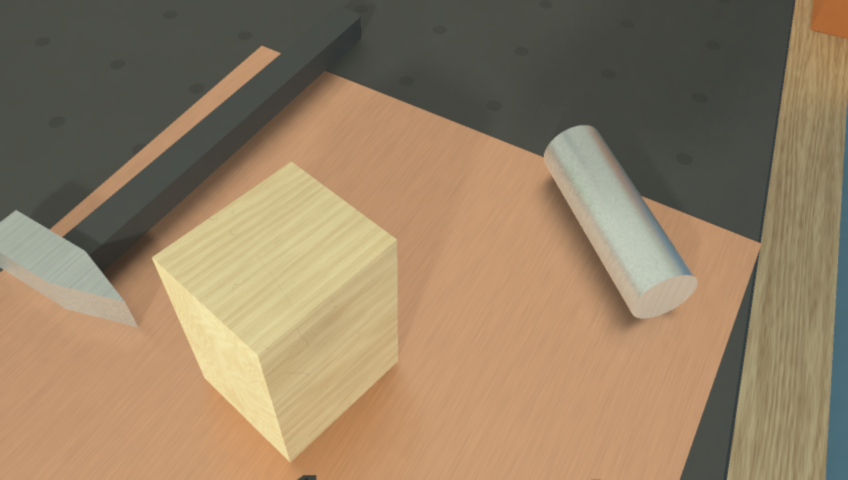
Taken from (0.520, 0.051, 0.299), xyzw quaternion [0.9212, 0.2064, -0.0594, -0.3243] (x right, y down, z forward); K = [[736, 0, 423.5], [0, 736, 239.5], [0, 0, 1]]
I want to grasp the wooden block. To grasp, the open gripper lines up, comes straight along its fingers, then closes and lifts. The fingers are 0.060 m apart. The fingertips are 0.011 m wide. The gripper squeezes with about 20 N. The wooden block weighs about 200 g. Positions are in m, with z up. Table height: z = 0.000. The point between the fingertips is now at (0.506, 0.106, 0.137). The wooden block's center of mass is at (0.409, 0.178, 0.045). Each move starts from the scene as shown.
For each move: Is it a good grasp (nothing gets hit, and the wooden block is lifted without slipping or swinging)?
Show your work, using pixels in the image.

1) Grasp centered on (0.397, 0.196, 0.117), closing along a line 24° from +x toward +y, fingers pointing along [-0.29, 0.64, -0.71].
Open fingertips: (174, 148) and (348, 152)
Their height above the table: 0.117 m
Way in: clear.
Between the pads: nothing. They close 0.034 m to the side of it.
Answer: No

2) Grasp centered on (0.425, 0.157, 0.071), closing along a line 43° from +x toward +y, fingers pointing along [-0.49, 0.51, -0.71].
Open fingertips: (204, 360) and (371, 315)
Their height above the table: 0.071 m
Way in: clear.
The fingers overlap it by 0.022 m from their tips.
They meet a corner or a slope.
That's too steep for friction to hold.
Answer: No
